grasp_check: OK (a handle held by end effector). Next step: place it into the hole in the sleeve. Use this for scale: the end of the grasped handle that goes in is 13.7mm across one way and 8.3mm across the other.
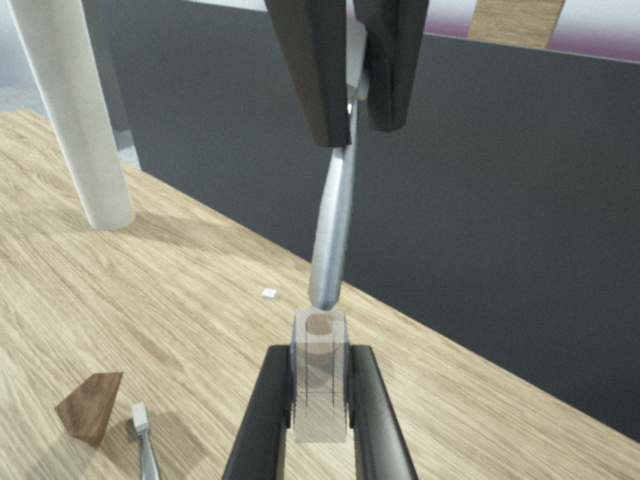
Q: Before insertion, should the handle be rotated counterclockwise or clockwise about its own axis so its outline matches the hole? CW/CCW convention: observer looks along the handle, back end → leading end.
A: Clockwise
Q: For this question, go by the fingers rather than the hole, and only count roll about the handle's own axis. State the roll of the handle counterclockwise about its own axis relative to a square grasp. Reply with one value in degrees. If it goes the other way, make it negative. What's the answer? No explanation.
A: 6
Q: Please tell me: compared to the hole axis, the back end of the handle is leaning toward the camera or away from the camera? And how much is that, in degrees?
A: Away, 15°
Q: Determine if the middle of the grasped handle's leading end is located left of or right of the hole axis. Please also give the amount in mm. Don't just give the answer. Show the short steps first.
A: Leading end at [321, 307], hole at [320, 323]
Gap along the axis ≈ 2.9 mm
Pushed straight in, it lands at [321, 315]
Its miss has a component of 1.2 px right
Scale that way ≈ 2.86 px/mm
Offset = 1.2 / 2.86 = 0.4 mm
Final answer: Right, 0.4 mm
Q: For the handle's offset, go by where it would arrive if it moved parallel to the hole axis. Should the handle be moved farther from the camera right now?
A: No
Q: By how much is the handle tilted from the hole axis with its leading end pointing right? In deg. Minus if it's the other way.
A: -8
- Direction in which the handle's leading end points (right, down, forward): [-0.15, 0.99, 0.01]
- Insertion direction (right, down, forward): [0.00, 0.96, 0.27]
